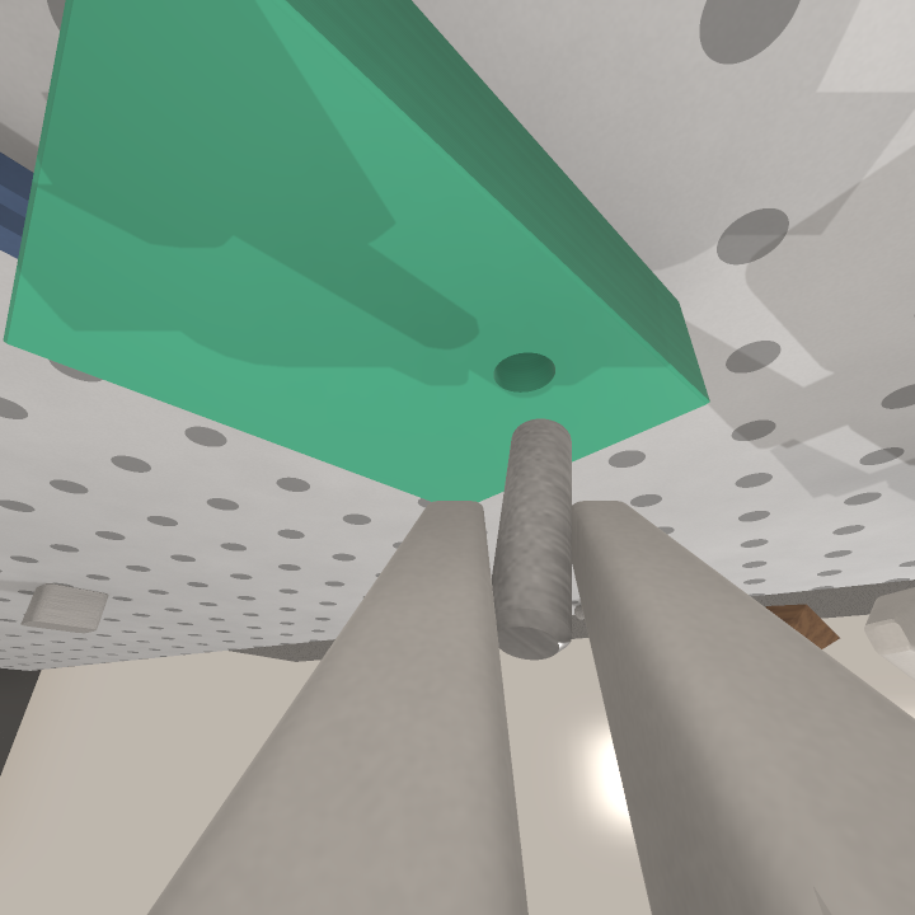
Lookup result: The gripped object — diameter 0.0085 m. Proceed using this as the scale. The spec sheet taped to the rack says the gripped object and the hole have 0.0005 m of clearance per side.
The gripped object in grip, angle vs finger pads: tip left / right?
right
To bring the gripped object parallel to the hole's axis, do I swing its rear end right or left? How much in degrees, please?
right, 6°
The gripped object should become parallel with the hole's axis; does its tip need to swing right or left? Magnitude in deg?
left, 6°
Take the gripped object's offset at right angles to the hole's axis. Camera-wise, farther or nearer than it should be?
Farther
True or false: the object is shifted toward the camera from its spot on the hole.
False
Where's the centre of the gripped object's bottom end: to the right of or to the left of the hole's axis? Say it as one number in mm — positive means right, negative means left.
1.7
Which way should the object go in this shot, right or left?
It should go left.
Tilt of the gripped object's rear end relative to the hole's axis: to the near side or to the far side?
near side
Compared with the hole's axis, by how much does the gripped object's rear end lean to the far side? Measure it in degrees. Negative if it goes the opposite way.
-20
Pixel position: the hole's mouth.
(524, 373)
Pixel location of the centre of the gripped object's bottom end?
(541, 437)
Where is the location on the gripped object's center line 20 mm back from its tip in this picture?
(533, 545)
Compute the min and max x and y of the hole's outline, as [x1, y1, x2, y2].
[493, 352, 555, 392]
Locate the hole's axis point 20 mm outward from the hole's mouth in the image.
(534, 490)
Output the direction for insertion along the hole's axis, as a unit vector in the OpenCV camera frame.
[0.00, -0.87, 0.49]
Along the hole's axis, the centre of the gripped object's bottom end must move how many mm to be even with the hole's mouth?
11.0 mm
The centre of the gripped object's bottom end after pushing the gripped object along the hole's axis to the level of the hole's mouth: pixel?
(535, 377)
